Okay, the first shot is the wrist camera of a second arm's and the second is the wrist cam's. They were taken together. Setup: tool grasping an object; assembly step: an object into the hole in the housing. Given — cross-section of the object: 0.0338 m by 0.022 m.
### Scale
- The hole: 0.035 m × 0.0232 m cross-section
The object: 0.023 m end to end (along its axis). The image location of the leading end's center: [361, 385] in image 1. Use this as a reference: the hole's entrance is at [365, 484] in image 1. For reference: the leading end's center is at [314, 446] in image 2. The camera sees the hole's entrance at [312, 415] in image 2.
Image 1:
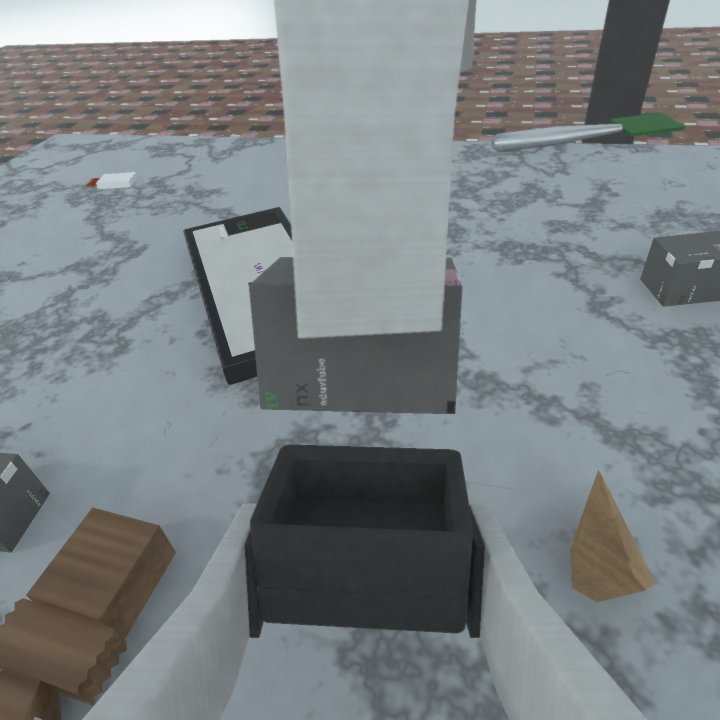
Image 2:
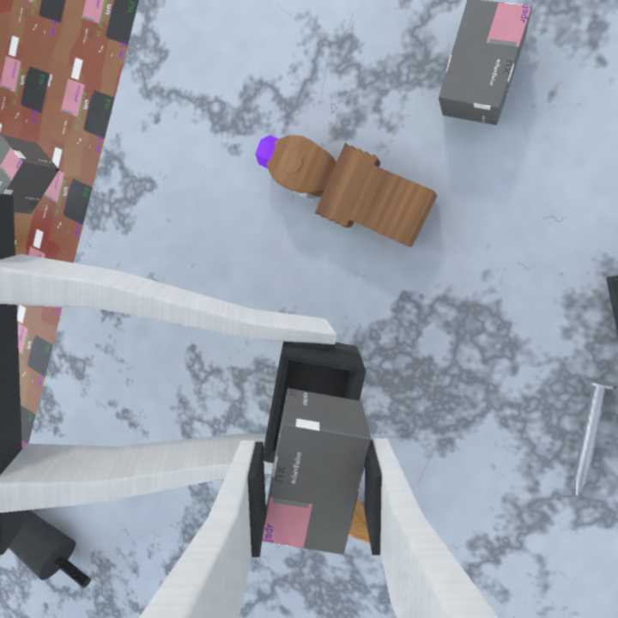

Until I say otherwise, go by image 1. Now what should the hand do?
It's lined up and straight, so push it straight in.
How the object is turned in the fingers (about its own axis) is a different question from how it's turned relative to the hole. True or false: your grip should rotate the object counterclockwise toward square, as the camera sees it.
True
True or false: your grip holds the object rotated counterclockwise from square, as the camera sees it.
False
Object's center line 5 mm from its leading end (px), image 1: [361, 361]
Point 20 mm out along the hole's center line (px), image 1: [363, 397]
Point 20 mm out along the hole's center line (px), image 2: [313, 443]
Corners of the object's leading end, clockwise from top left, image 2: [287, 387], [361, 400], [339, 501], [268, 490]
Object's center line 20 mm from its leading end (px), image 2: [314, 485]
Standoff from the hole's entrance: 22.3 mm
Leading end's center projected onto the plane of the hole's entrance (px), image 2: [313, 414]
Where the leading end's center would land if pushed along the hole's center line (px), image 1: [363, 483]
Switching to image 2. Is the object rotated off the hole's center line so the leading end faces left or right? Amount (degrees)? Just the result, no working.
0°
